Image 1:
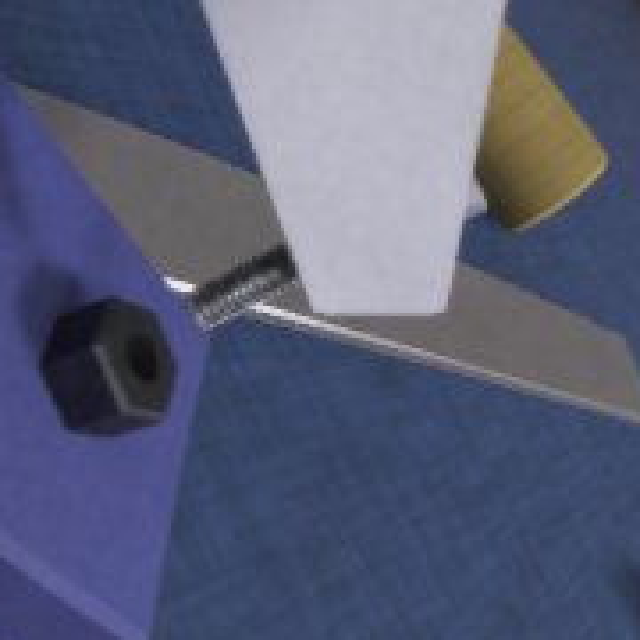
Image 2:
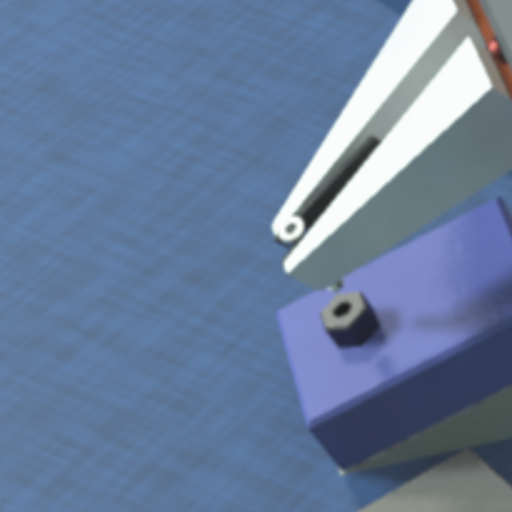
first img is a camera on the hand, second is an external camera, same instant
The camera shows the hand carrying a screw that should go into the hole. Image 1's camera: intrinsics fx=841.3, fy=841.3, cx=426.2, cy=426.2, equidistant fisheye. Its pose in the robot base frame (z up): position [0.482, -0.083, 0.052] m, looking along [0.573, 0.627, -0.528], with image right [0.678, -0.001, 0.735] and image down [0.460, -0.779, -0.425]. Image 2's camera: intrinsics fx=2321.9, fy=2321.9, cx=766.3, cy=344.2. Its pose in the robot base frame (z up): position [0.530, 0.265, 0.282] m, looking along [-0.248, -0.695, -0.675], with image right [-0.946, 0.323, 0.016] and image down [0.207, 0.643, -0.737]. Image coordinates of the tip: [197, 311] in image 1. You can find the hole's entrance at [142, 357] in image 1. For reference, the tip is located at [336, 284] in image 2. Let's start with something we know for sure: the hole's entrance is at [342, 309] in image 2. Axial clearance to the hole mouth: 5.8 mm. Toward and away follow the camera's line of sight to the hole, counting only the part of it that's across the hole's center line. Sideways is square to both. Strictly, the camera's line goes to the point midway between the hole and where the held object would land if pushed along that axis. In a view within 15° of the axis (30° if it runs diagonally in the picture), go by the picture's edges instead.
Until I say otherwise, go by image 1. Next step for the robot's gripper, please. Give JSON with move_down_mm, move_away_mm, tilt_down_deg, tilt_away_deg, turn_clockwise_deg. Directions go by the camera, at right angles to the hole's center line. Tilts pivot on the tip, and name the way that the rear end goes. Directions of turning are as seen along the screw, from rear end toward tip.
{"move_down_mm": 1.7, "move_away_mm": 0.9, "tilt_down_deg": 8, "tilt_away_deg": -10, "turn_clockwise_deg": 0}
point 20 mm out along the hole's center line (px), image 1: [412, 268]
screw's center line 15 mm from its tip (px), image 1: [407, 205]
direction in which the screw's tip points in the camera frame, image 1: [-0.90, 0.40, 0.15]
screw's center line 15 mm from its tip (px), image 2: [301, 241]
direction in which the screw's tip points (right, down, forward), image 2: [0.24, 0.46, 0.86]
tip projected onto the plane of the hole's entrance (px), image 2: [352, 305]
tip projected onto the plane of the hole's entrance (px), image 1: [128, 336]
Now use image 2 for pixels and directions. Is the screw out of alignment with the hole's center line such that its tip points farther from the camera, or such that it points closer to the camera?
farther
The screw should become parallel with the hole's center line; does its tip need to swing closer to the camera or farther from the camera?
closer
